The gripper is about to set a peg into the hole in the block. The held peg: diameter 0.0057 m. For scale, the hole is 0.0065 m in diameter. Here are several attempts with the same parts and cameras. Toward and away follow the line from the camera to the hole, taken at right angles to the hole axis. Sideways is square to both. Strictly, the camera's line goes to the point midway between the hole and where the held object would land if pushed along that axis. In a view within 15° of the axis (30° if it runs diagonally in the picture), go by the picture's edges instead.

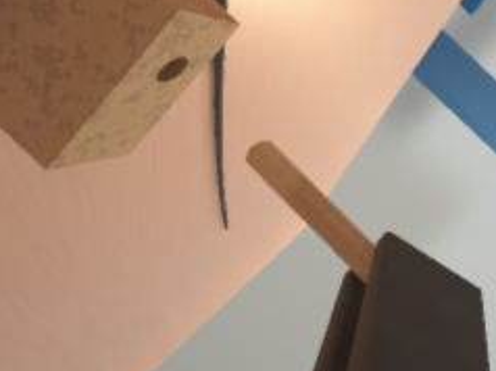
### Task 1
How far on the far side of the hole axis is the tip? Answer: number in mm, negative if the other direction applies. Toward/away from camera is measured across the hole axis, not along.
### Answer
-1.5
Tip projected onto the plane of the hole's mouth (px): (169, 67)

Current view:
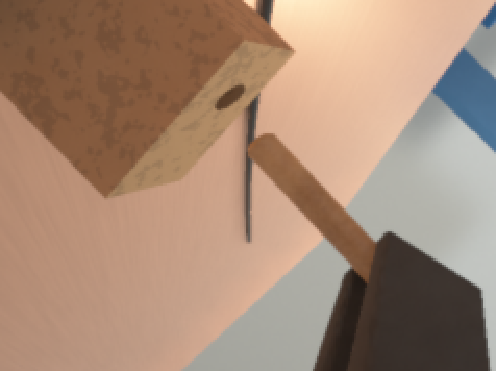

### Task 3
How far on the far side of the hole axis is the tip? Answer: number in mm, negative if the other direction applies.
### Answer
-2.8
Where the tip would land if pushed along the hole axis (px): (217, 100)

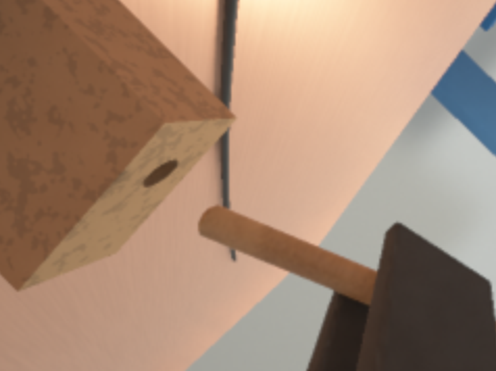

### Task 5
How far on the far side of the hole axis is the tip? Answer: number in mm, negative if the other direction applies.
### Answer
1.5
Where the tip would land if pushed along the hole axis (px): (162, 175)

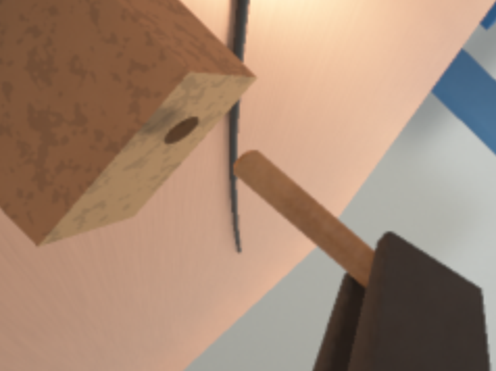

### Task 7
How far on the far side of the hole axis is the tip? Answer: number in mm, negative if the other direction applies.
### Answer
4.1
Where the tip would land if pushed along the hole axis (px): (206, 123)

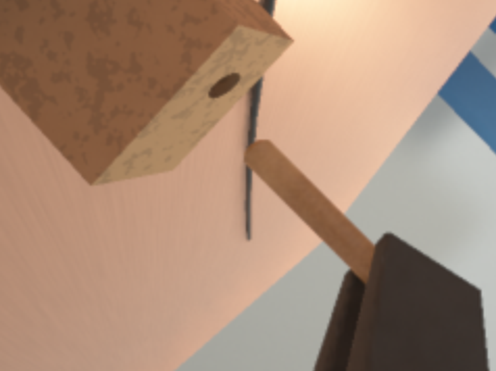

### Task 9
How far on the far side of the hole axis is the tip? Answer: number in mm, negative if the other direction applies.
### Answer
1.9
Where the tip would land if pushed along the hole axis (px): (210, 101)
